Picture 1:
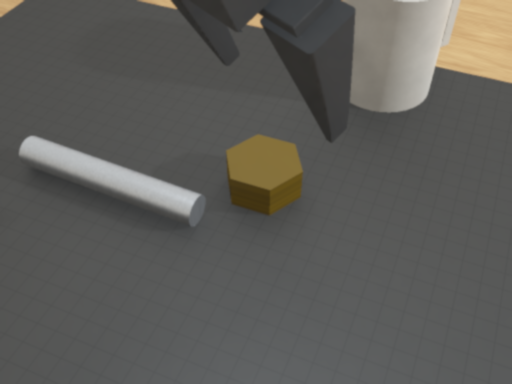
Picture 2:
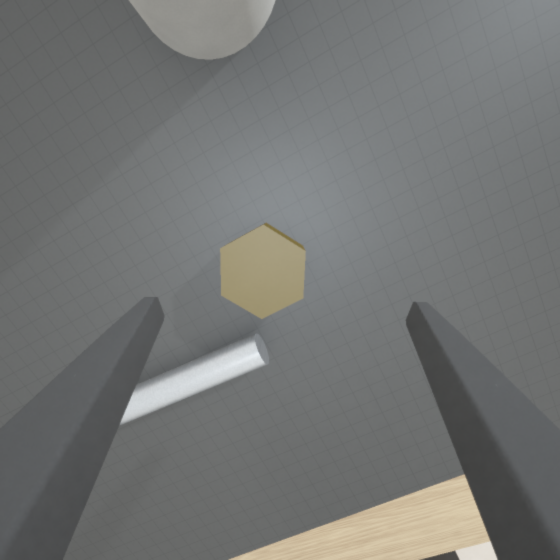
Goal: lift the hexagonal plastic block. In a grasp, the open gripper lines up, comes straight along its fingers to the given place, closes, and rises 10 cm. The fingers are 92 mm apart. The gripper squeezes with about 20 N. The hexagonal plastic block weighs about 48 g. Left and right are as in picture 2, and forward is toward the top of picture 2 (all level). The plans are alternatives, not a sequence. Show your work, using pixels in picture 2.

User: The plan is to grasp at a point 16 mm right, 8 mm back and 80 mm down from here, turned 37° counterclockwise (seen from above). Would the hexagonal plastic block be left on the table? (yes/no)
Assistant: Open fingertips: [253, 316] and [369, 235]
Their height above the table: 8 mm
Way in: clear.
The fingers overlap it by 17 mm from their tips.
They meet a corner or a slope.
That's too steep for friction to hold.
Answer: yes

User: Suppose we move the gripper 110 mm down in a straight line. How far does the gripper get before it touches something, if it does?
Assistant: Path of the gripper's tip: [284, 308] to [285, 258]
Height above the table: 88 mm to -22 mm
After 88 mm, a finger hits the table at [356, 270].
Answer: About 88 mm
